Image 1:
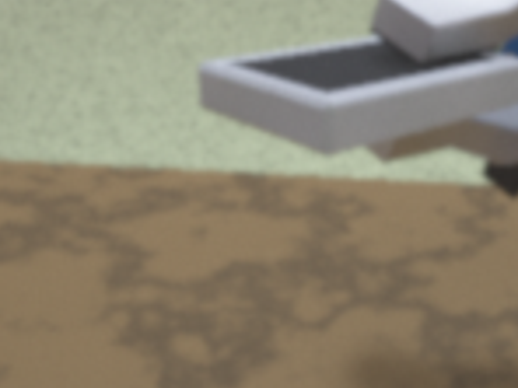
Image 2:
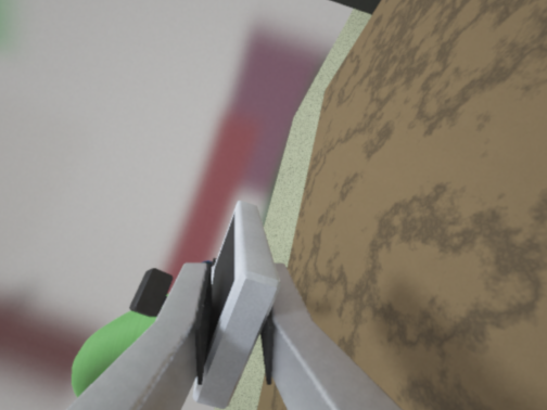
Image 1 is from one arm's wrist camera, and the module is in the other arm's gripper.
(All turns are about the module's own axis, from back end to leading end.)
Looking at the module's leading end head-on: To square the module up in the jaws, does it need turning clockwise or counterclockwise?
Clockwise
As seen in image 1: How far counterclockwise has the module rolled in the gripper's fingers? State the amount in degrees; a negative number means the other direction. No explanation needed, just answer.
+18.9
